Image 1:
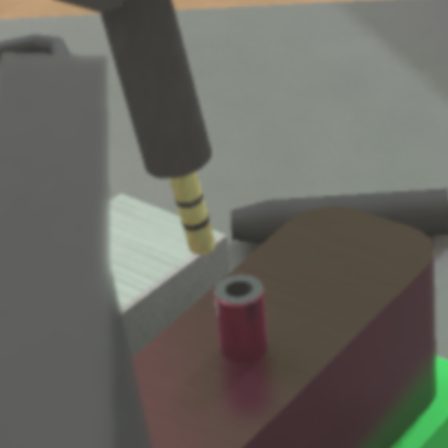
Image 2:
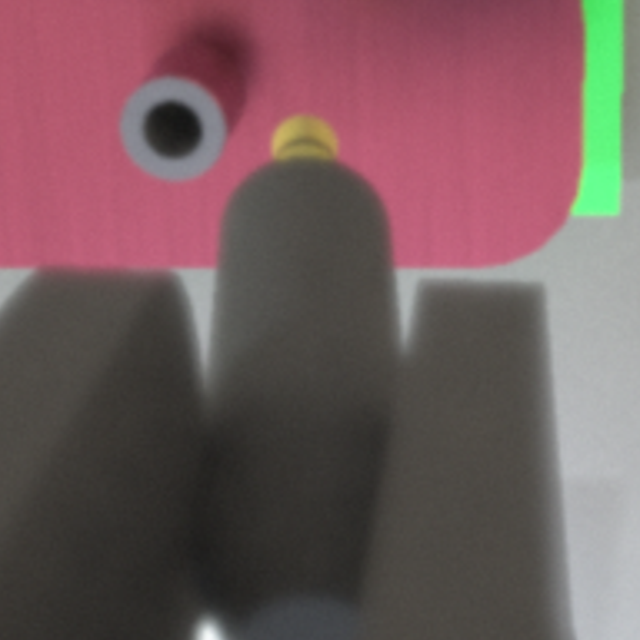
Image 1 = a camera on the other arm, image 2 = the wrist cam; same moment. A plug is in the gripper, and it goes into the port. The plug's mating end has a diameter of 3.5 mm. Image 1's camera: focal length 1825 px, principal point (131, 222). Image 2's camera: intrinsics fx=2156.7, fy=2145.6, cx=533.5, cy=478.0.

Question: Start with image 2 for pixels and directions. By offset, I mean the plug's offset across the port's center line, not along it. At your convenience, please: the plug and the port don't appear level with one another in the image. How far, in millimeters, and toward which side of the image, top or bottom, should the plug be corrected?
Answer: Toward the bottom, 2.4 mm

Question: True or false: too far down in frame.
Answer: False

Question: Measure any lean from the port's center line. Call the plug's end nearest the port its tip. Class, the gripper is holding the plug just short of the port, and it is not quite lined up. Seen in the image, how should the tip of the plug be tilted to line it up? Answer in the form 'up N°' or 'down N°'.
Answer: down 5.5°

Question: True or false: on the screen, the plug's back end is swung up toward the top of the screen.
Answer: False

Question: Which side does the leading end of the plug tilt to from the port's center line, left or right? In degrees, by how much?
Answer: left, 5.3 deg

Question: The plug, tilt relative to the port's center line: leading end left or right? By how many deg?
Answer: left, 5.3 deg
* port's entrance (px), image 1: (238, 289)
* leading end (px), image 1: (203, 249)
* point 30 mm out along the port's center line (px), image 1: (220, 97)
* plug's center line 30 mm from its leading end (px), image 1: (147, 48)
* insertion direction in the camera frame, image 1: [0.11, 0.83, 0.55]
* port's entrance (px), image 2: (172, 129)
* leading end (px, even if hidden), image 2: (304, 142)
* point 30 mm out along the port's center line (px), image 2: (80, 274)
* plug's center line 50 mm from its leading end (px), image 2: (309, 614)
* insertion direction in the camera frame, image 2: [0.00, -0.39, 0.92]
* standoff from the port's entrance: 13.2 mm
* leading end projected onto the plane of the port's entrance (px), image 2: (325, 90)
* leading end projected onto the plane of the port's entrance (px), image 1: (212, 331)
